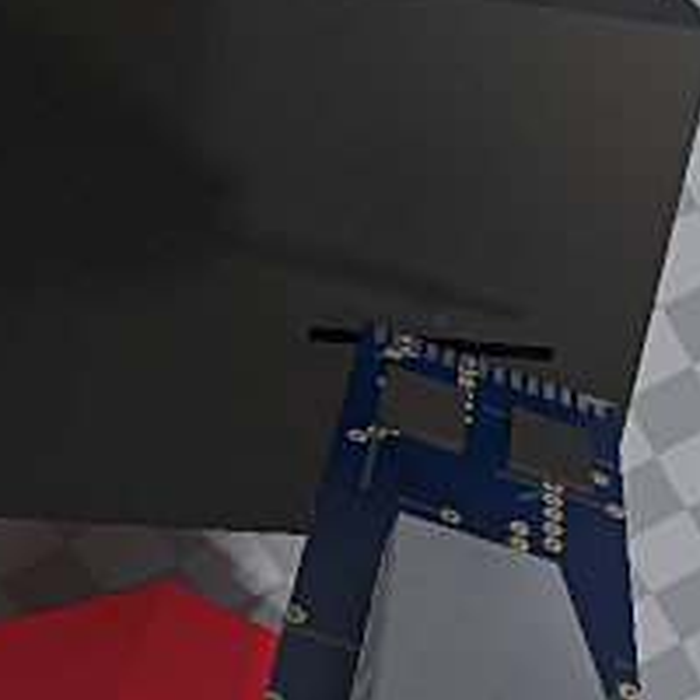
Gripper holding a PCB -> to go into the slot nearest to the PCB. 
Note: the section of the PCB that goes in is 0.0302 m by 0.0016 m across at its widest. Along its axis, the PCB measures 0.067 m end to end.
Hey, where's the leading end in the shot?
(489, 368)
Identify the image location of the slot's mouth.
(433, 344)
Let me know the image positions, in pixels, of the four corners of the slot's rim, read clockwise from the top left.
(310, 326), (554, 348), (551, 361), (307, 340)
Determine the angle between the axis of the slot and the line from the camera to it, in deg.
30°
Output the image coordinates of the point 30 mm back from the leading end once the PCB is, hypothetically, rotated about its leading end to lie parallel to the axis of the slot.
(532, 531)
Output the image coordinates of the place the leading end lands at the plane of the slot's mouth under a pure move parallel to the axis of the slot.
(473, 306)
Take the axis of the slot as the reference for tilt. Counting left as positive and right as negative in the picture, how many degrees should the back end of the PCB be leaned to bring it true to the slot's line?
-9°
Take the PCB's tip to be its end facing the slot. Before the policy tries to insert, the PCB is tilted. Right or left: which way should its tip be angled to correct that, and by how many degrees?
Left, 9 degrees
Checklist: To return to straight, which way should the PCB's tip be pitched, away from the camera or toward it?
The tip should be pitched 5° toward the camera.
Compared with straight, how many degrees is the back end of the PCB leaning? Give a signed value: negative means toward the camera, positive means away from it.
-5°
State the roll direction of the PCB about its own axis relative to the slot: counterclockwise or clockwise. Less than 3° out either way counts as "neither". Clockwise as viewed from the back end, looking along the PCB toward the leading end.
clockwise
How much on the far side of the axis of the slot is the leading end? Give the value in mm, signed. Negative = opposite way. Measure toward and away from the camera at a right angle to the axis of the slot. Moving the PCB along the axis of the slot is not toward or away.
-4
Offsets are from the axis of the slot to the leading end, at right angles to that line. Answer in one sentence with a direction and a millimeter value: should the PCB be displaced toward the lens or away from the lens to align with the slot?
It should be displaced 4 mm away from the lens.
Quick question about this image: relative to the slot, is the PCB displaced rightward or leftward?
It's displaced rightward.
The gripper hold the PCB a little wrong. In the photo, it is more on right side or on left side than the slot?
Right side
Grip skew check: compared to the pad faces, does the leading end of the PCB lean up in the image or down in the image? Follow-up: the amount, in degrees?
0°
